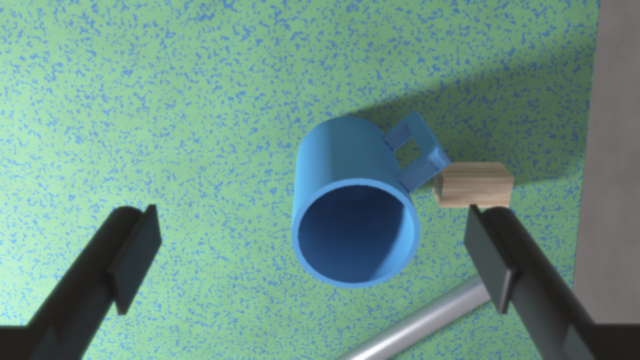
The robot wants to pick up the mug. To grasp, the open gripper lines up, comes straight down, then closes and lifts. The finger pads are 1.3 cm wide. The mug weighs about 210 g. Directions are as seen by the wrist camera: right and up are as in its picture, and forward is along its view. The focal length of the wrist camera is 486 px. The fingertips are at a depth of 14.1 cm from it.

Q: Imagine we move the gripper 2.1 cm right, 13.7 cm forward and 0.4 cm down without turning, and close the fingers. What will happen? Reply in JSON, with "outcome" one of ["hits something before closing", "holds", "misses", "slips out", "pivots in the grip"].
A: {"outcome": "holds"}
